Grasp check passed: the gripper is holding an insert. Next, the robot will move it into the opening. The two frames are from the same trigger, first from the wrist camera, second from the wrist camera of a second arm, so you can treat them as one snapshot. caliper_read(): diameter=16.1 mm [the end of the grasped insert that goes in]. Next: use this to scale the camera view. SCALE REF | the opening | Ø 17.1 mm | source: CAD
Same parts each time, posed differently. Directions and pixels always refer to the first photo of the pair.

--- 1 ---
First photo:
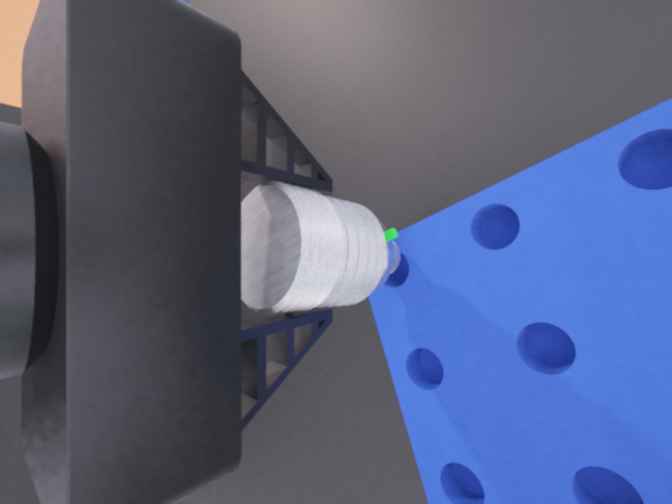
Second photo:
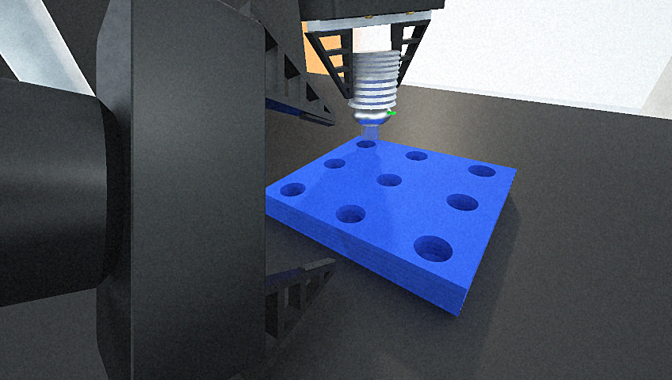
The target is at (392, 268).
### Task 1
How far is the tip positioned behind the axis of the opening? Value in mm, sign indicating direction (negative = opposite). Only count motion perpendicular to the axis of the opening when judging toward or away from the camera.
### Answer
0
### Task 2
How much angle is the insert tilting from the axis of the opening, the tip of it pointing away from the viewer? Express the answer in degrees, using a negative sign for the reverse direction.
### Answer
-1
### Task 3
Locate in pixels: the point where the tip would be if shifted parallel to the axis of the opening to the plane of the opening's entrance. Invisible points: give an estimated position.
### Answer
(391, 256)
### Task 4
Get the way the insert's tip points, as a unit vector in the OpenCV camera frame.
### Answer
[0.68, 0.06, 0.73]

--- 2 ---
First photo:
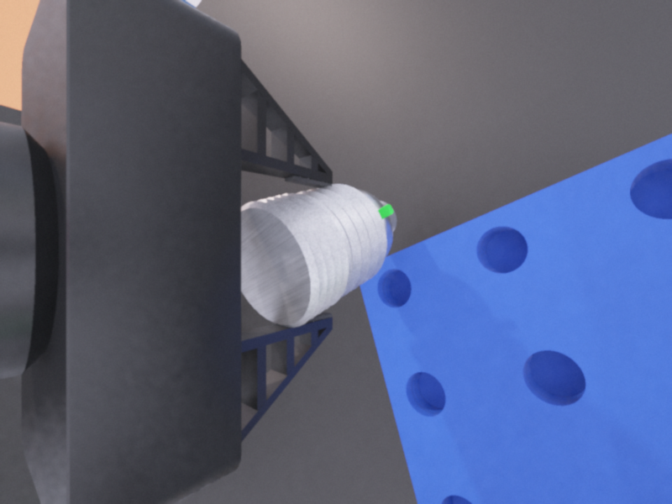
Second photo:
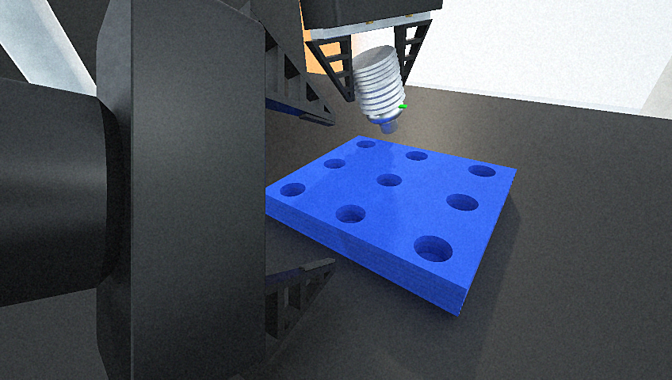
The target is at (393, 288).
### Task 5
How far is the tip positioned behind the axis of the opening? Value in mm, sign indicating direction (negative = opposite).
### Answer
8
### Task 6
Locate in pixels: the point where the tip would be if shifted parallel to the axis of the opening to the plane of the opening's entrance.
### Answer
(387, 220)
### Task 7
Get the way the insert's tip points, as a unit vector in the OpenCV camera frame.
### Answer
[0.63, -0.29, 0.72]

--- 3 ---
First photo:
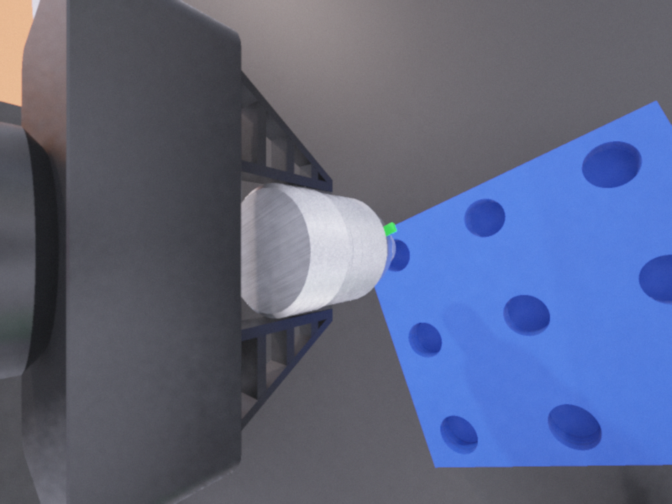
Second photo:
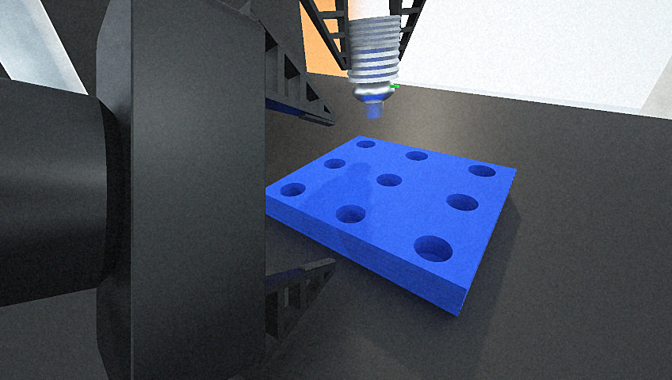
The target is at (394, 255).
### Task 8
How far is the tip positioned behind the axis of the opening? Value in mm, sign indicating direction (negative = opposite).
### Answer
-5
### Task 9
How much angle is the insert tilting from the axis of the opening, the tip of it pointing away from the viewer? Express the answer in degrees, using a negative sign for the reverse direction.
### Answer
-2
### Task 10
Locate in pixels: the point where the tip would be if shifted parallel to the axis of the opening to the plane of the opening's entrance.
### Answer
(404, 248)
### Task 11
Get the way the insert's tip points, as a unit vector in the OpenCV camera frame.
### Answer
[0.62, -0.02, 0.78]
